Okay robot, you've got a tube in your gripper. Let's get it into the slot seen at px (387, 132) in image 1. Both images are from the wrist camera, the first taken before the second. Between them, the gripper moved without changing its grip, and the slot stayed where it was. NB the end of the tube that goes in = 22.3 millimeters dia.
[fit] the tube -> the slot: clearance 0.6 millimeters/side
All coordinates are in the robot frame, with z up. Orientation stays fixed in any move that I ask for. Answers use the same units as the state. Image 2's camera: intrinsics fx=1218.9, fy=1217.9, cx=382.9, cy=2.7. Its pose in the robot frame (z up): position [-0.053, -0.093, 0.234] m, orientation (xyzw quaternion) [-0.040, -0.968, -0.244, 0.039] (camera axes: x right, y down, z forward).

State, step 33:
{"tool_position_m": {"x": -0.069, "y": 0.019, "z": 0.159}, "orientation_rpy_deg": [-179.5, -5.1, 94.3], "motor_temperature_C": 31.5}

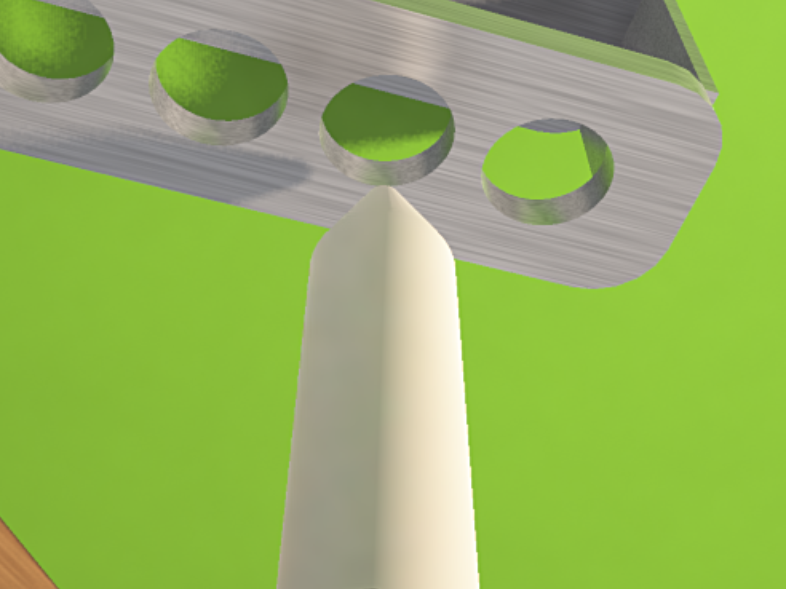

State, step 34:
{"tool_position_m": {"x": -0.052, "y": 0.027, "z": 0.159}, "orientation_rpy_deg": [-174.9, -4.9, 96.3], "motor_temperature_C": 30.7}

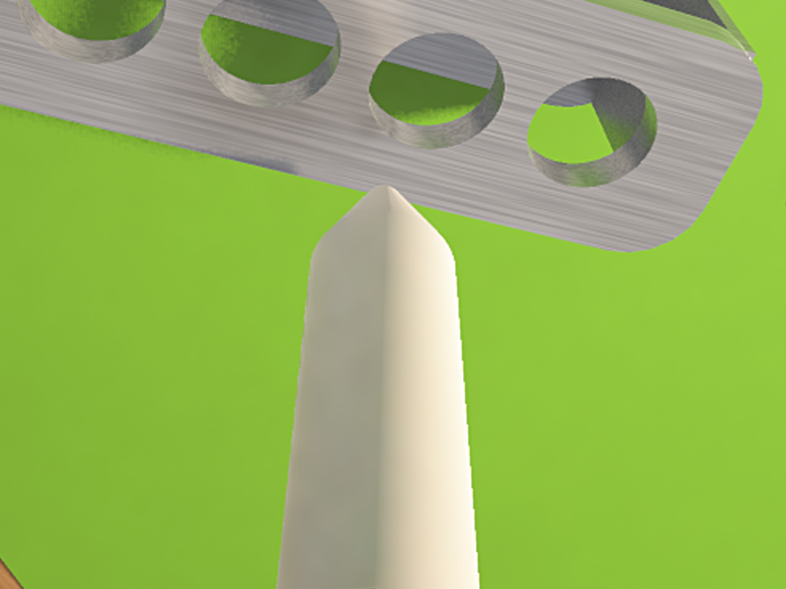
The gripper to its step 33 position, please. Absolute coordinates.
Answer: {"x": -0.069, "y": 0.019, "z": 0.159}
